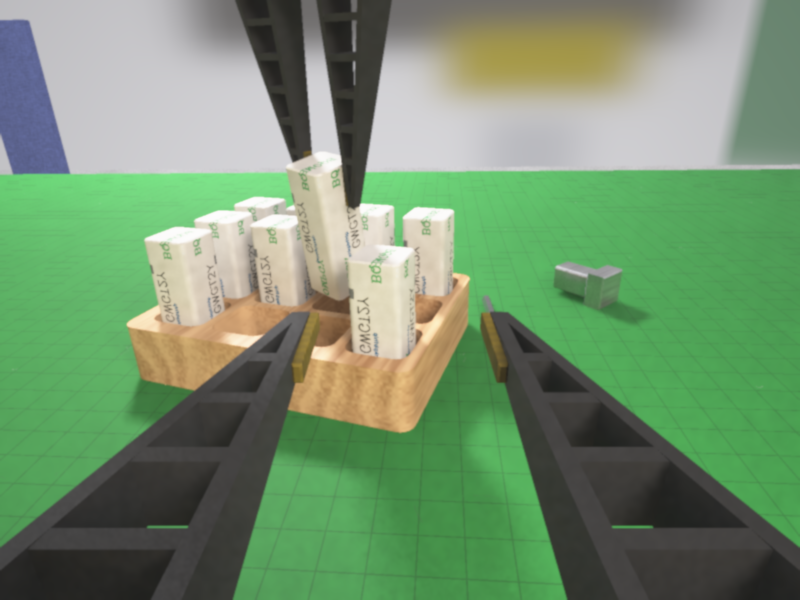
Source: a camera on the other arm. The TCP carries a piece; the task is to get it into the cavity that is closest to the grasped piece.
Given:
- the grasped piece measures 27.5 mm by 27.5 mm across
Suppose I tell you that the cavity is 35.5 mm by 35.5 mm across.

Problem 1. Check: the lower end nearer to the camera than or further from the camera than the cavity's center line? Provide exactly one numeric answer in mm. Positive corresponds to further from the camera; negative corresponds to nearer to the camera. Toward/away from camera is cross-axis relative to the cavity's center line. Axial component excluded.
-1.7

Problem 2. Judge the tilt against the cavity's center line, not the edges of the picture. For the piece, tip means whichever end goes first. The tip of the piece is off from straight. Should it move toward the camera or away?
toward

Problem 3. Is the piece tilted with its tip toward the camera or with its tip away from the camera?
It's tilted 10° with its tip away from the camera.

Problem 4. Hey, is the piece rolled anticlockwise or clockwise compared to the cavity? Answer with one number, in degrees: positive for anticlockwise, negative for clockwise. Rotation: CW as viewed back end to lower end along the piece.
-22

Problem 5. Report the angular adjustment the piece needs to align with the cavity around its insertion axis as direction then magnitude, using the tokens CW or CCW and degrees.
CCW 22

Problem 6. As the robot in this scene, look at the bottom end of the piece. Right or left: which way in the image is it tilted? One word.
right

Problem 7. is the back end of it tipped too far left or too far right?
left

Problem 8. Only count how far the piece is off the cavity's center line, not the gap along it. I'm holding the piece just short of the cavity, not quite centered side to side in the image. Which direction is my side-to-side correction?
Rightward.

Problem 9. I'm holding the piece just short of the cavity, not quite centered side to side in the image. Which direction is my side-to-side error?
Leftward.
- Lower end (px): [340, 284]
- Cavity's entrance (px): [346, 300]
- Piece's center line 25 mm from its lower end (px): [334, 249]
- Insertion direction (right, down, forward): [0.02, 0.92, 0.40]
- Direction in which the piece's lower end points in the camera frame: [0.08, 0.82, 0.57]
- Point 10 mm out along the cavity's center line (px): [345, 286]
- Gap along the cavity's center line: 11.7 mm
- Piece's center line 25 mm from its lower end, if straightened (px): [338, 245]
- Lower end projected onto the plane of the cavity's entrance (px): [342, 302]
